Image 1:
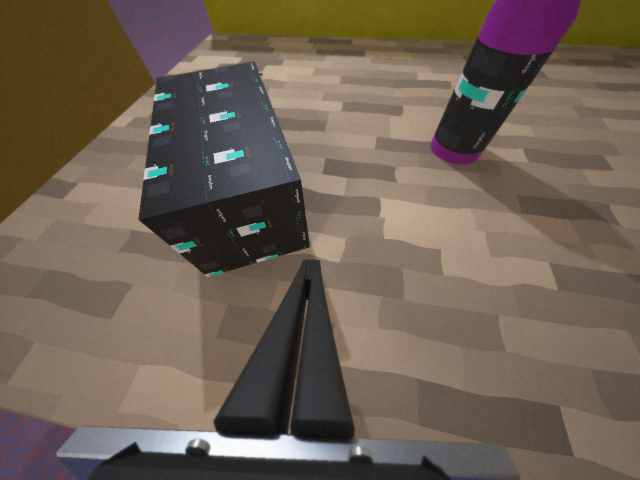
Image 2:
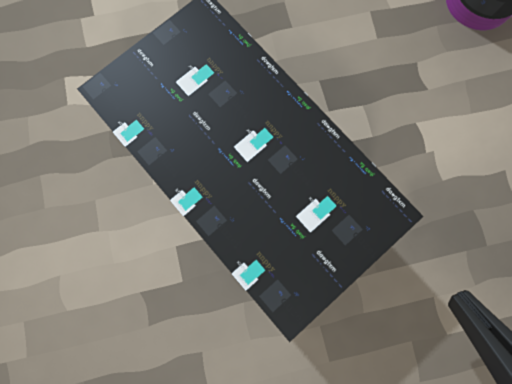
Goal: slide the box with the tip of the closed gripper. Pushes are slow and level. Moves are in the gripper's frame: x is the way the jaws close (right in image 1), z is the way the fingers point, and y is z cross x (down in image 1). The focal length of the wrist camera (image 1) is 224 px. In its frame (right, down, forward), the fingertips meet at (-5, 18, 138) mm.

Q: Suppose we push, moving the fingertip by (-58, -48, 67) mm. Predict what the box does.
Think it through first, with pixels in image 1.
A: The push goes from (311, 268) to (245, 174).
In image 1, it goes mostly up.
The center of mass is at (232, 161). Projected to the push's height, it's at (224, 141).
The push's line passes through the center of mass.
Pushing up, through the center of mass, slides it with almost no turn.
Answer: It slides along with almost no turn.

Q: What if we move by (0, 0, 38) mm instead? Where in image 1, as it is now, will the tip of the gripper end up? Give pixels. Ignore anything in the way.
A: (315, 243)

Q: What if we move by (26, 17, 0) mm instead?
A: (352, 291)

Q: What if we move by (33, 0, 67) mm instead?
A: (354, 230)

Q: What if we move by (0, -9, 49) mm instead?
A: (316, 227)
